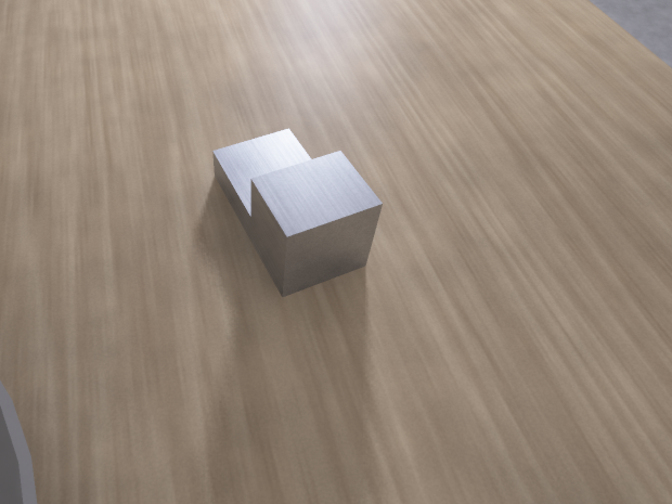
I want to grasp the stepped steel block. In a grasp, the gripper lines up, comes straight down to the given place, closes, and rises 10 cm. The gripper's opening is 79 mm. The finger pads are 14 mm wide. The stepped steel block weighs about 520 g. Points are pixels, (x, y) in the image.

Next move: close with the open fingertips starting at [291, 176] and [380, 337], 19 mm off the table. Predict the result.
It's held firmly, and lifts cleanly.
